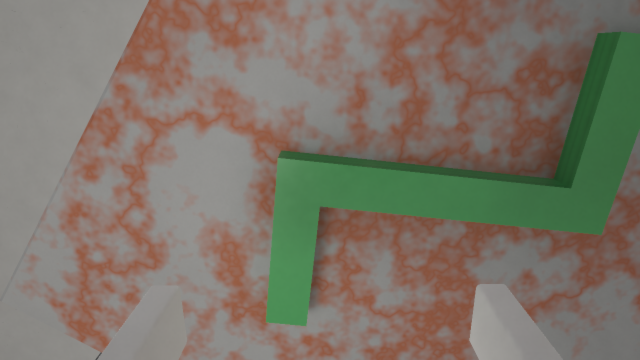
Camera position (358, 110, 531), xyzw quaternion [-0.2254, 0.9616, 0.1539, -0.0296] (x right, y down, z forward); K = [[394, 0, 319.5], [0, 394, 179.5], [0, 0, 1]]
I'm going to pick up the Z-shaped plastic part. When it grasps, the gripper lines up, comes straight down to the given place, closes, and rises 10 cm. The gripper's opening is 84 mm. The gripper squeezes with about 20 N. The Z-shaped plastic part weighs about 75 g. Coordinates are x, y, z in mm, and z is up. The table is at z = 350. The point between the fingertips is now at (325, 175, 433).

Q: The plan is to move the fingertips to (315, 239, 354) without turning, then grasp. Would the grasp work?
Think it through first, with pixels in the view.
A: Open fingertips: (211, 316) and (368, 316)
Their height above the table: 4 mm
Way in: clear.
The fingers overlap it by 10 mm from their tips.
Width at the pads: 20 mm
Once gripped, the pads press on it head-on.
Weight: about 75 g
Center of mass: (439, 192), 98 mm horizontally from the middle of where it's gripped
The pads can hold that.
Answer: Yes.

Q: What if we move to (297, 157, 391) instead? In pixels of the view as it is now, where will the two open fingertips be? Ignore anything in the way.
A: (305, 237) and (521, 236)

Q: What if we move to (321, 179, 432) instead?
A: (193, 324) and (471, 324)

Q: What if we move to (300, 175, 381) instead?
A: (280, 258) and (477, 257)

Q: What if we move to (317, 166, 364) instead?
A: (259, 208) and (443, 207)

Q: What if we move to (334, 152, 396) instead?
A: (219, 192) and (450, 190)
